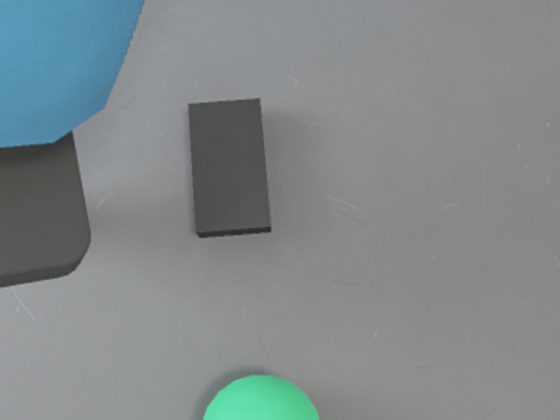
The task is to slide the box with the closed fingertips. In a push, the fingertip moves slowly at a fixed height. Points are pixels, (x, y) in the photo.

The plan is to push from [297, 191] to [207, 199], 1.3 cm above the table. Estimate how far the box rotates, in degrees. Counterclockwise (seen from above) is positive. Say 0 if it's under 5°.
-45
